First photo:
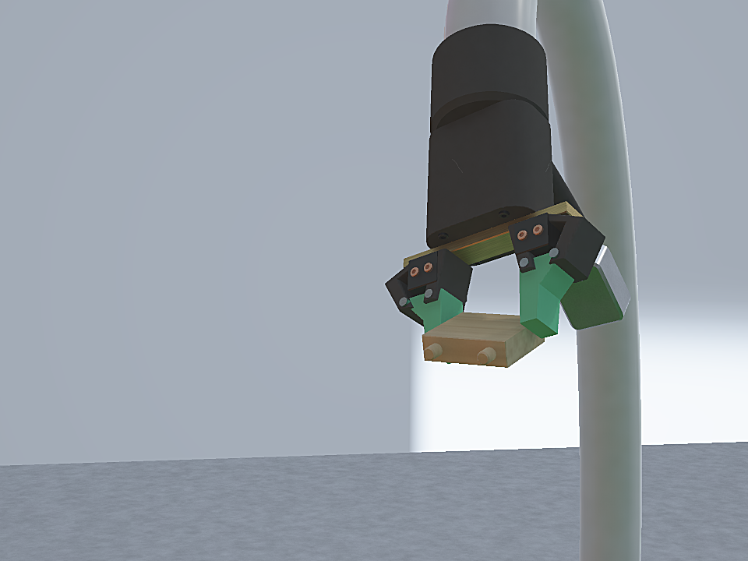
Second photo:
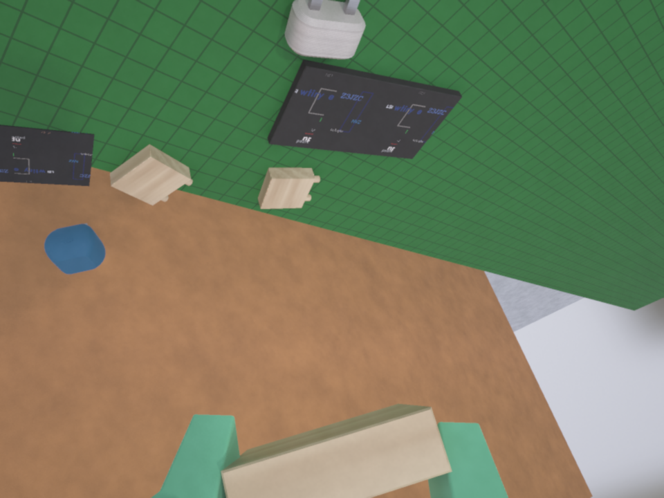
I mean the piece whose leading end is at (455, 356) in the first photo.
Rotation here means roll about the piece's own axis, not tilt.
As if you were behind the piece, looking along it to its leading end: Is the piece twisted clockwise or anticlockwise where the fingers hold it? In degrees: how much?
Anticlockwise, 18°
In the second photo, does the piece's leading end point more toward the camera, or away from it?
Away
